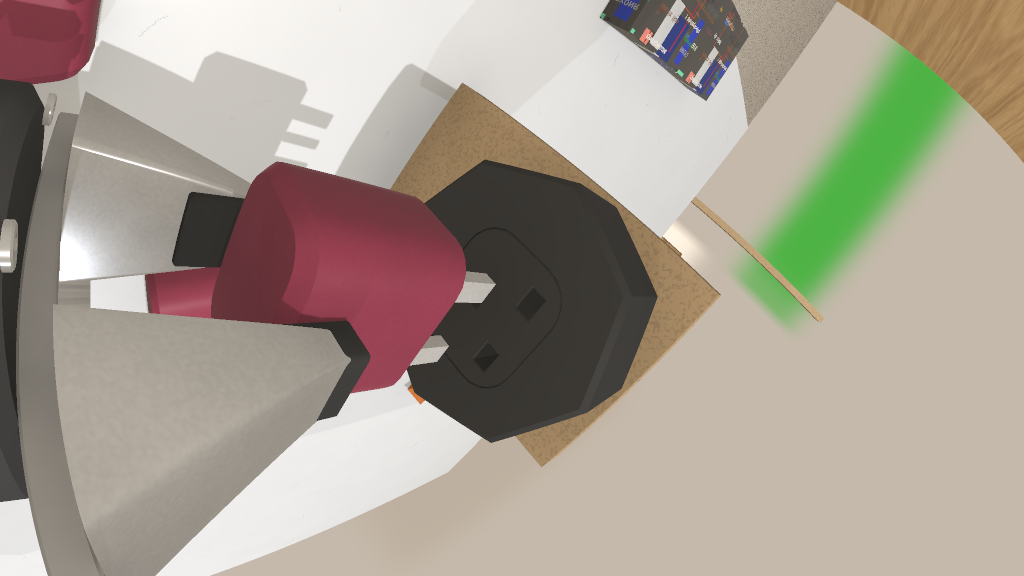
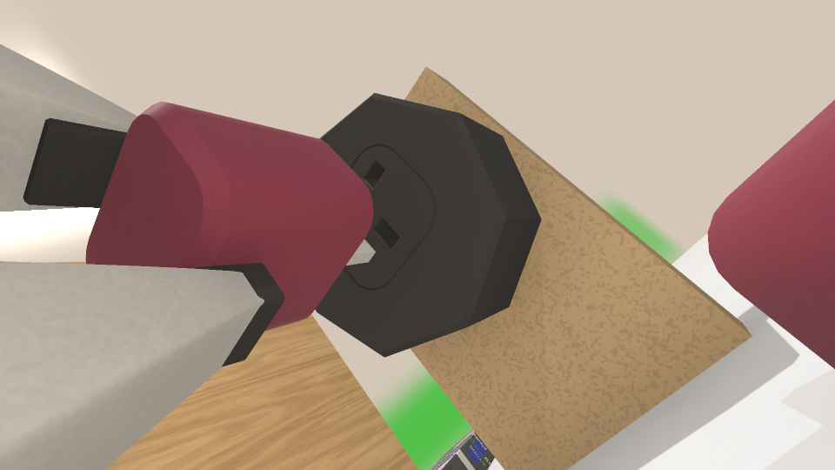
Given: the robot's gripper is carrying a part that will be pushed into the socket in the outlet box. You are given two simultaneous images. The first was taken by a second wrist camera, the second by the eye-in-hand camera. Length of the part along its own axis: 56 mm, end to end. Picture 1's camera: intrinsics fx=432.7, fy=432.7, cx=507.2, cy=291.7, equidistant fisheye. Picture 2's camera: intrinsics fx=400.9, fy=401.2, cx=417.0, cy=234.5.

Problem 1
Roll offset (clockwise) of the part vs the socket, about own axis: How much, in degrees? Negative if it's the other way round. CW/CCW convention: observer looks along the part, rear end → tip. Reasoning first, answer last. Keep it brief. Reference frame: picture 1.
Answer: Across its tip, its midline runs from [416, 331] to [470, 254]
Matched to the socket, that would run from [415, 331] to [470, 255]
So it's rolled about 1° counterclockwise
So: -1
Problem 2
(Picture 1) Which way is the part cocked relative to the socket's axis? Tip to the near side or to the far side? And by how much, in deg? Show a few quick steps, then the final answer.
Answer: Tip at [441, 295]
50 mm back along its center line: [272, 288]
If it were straight, that would be at [276, 292]
The difference has a component of 3.9 px to the far side
At about 2.39 px/mm, that's 3.9 / 2.39 = 1.6 mm
Its rear end leans asin(1.6 / 50) = 2° that way, so its tip points to the near side
So: 2 degrees to the near side
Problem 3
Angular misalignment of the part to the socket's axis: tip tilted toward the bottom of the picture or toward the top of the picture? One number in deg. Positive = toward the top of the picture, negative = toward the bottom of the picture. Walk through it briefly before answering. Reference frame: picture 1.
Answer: Tip at [441, 295]
50 mm back along its center line: [272, 288]
If it were straight, that would be at [276, 292]
The difference has a component of 4.7 px toward the top of the picture
At about 5.28 px/mm, that's 4.7 / 5.28 = 0.9 mm
Its rear end leans asin(0.9 / 50) = 1° that way, so its tip points toward the bottom of the picture
So: -1
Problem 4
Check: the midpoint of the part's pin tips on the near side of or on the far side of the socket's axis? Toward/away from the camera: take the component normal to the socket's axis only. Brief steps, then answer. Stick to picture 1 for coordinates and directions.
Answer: Picture 1: tip at [441, 295], socket at [487, 308]
Picture 2: tip at [349, 229], socket at [373, 218]
Let g be the gap along the axis, d the offset away from picture 1's camera, and s the offset downward in picture 1
s ≈ -3.9 mm
In picture 1 it looks 12.2 mm out along the axis: 0.55 g + 0.83 d + 0.02 s = 12.2
In picture 2 it looks 6.8 mm out along the axis: 0.63 g - 0.78 d + 0.05 s = 6.8
Solving: g = 16.2 mm, d = 4.1 mm
So: Far side
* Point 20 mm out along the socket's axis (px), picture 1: [444, 310]
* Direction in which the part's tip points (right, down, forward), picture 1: [0.54, 0.03, 0.84]
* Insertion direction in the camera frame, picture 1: [0.51, 0.01, 0.86]
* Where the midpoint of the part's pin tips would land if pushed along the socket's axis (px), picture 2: [382, 229]
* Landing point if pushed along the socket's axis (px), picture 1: [475, 295]
